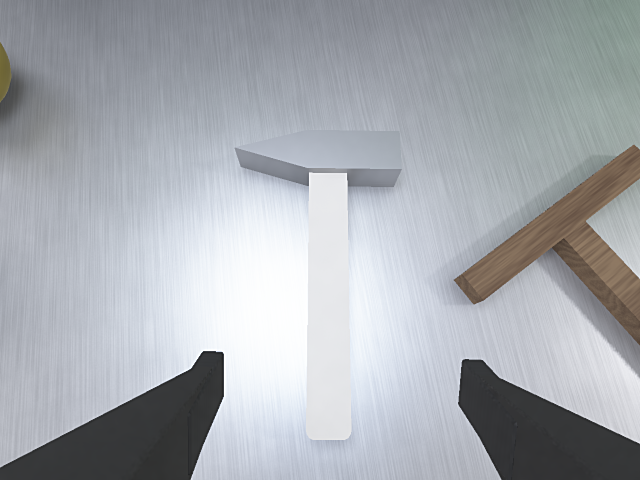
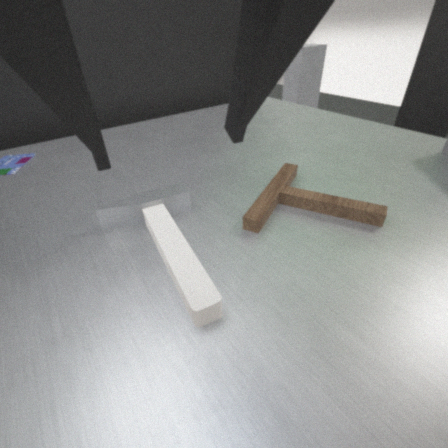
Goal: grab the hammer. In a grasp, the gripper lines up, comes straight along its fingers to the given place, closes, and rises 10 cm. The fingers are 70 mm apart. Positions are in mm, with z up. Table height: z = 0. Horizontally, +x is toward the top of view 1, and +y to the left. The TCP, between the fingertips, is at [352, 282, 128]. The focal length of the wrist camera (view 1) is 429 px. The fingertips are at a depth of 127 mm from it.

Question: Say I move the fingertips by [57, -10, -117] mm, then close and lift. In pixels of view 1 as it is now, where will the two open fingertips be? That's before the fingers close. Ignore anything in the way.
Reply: [284, 274] and [400, 278]

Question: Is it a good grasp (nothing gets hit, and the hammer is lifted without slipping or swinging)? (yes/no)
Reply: no
